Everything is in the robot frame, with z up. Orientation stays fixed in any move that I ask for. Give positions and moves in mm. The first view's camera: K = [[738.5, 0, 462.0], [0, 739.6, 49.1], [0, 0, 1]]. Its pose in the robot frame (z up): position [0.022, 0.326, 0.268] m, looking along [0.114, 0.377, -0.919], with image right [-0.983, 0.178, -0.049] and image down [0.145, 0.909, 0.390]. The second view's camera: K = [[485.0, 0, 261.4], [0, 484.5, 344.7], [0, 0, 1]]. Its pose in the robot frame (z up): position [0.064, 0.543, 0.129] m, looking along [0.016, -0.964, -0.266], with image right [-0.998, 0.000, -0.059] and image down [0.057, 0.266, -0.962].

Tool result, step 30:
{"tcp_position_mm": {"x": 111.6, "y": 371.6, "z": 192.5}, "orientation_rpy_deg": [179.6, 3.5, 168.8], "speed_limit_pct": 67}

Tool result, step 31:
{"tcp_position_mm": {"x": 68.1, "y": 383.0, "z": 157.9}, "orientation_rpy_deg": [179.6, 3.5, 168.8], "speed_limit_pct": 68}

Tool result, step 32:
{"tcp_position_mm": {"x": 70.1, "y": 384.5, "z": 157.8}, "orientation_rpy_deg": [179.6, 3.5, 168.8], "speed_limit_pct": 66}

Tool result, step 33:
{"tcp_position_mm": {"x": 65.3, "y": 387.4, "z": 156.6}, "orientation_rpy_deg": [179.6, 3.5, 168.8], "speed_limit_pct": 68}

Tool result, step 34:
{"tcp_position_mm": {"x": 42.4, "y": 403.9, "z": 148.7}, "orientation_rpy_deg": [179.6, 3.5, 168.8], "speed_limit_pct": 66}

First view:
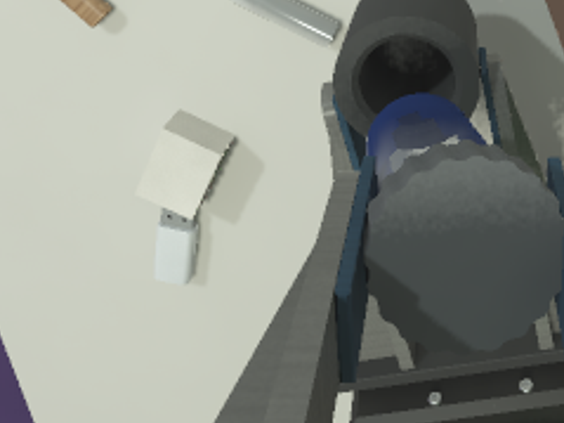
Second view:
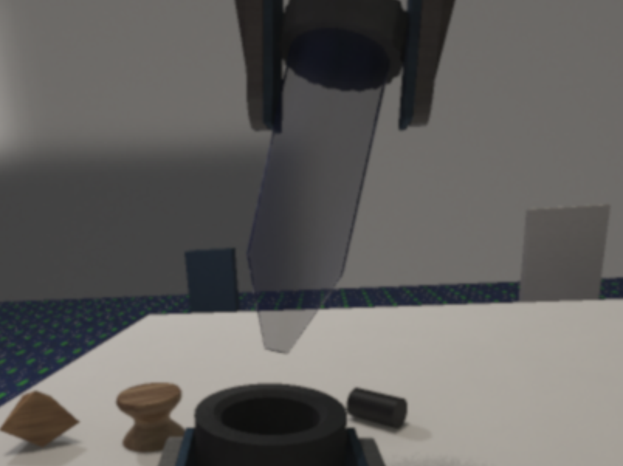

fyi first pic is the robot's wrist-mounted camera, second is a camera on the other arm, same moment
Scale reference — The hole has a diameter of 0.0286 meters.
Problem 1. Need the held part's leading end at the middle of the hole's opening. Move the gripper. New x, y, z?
{"x": 44.9, "y": 400.8, "z": 130.6}

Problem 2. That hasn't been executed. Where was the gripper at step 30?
{"x": 111.6, "y": 371.6, "z": 192.5}

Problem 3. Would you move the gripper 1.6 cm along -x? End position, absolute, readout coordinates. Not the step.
{"x": 26.4, "y": 403.9, "z": 148.7}
